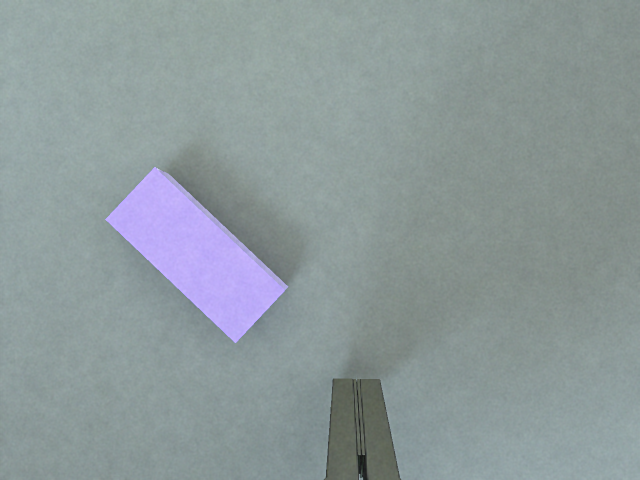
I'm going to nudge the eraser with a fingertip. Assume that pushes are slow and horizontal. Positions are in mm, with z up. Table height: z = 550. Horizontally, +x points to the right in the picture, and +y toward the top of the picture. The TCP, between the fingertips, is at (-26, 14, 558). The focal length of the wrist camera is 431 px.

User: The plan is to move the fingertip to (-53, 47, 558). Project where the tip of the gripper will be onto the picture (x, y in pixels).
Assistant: (268, 282)

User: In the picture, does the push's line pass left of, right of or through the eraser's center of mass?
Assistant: Right of it

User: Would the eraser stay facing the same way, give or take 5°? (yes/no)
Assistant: no

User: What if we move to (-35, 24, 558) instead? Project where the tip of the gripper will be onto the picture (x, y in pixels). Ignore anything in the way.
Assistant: (327, 356)

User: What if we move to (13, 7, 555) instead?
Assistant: (483, 409)
